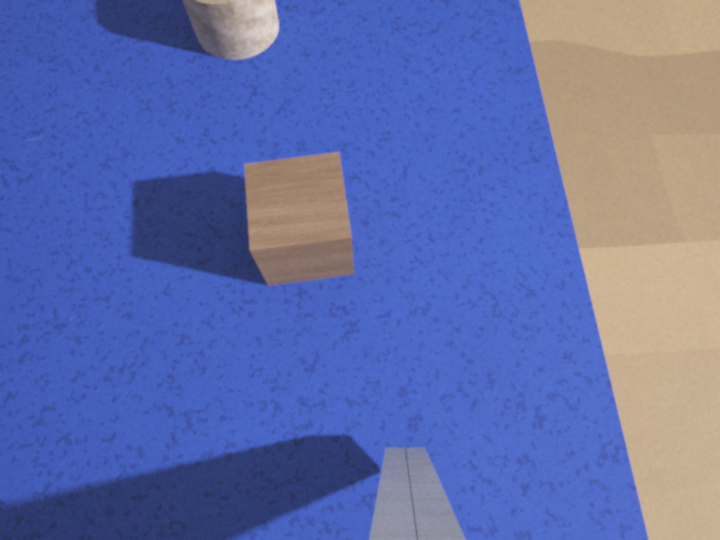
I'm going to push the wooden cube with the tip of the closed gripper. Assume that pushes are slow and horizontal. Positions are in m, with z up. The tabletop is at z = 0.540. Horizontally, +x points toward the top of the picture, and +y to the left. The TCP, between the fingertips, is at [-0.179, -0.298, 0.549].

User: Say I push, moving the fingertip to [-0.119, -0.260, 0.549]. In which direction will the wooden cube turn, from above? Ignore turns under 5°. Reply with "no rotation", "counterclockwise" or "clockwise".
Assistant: clockwise

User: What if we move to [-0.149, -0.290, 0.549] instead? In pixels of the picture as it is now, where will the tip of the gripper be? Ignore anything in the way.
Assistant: [372, 354]

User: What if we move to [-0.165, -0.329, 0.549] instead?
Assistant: [511, 410]
